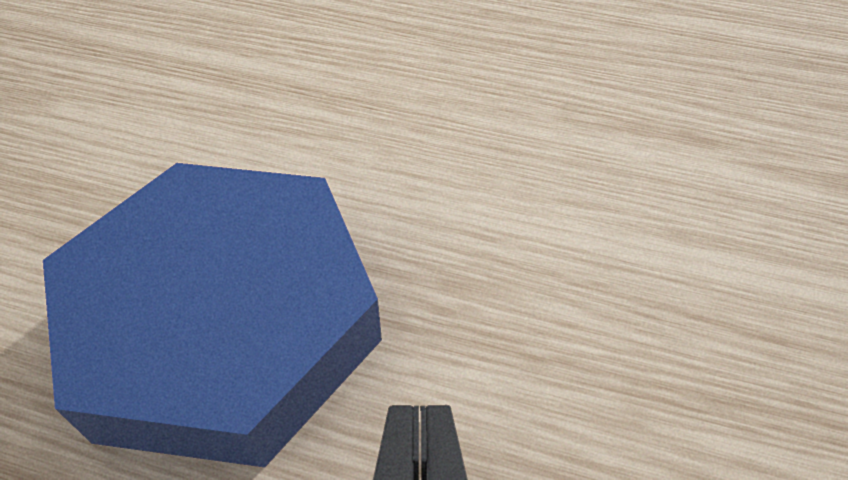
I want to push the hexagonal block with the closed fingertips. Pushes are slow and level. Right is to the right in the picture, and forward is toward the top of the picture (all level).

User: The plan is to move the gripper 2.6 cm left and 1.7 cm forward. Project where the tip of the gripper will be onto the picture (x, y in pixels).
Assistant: [291, 347]

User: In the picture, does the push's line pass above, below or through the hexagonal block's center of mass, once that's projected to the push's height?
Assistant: Through it

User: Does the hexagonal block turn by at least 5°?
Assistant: No
